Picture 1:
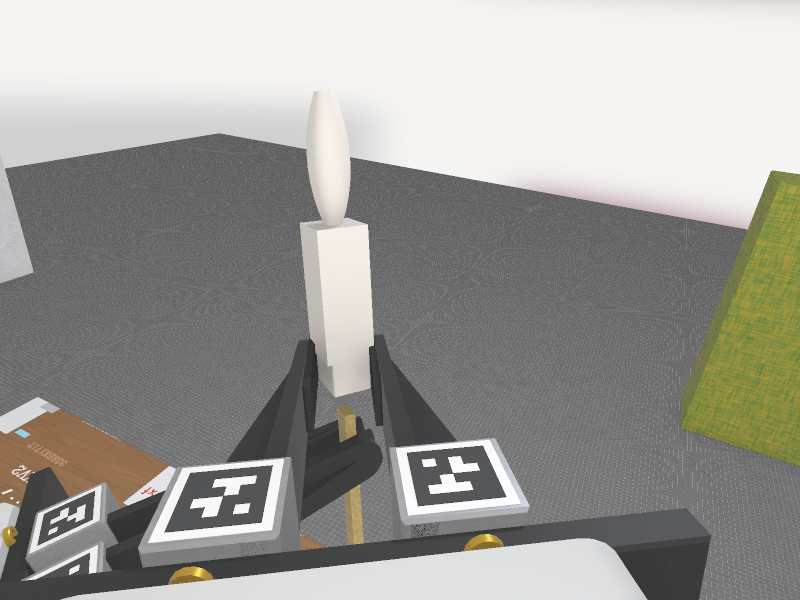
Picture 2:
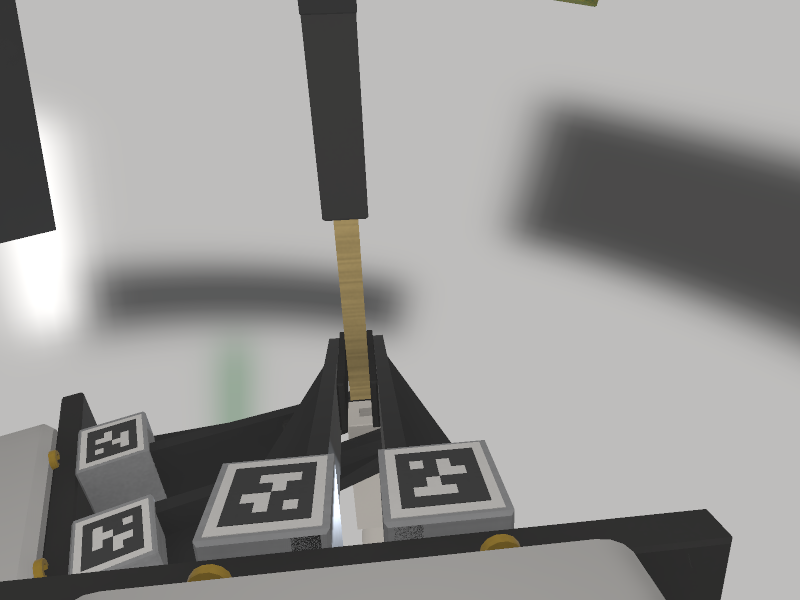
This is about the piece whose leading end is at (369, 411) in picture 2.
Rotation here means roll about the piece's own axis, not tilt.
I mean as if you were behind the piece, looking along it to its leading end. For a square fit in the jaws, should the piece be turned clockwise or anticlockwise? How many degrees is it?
Clockwise, 20.8°
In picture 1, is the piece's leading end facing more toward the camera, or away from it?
Away
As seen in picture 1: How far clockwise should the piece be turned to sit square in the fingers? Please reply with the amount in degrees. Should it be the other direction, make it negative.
20.8
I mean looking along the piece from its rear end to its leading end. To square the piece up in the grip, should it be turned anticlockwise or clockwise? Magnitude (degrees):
Clockwise, 20.8°
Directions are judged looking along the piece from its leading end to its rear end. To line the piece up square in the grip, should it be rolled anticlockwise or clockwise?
Anticlockwise
